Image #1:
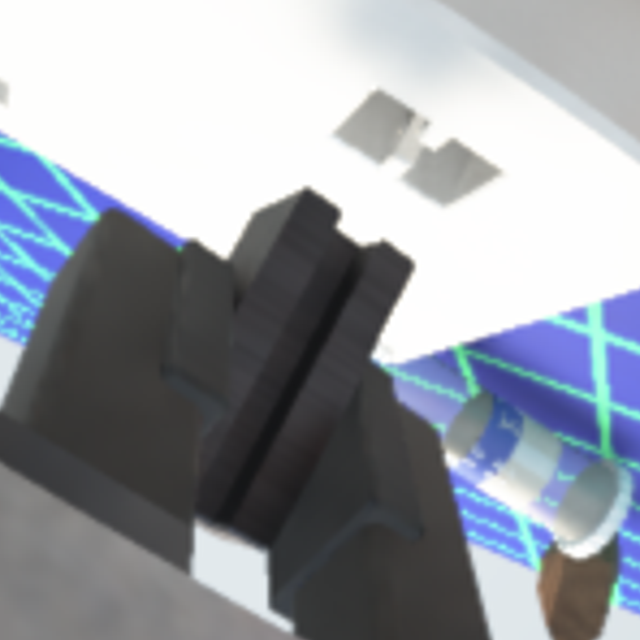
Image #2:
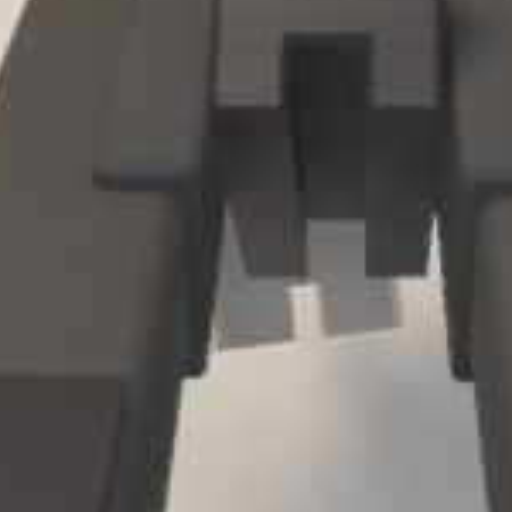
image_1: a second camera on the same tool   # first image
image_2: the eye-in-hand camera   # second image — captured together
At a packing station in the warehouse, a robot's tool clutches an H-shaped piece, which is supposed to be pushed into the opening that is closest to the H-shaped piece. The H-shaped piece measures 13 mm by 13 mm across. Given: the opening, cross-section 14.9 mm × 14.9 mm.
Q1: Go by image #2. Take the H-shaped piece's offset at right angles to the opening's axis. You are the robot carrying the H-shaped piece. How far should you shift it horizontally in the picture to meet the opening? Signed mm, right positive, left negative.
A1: -3 mm
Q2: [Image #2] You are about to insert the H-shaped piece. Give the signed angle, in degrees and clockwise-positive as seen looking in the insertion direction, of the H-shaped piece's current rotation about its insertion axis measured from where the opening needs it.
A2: +8°
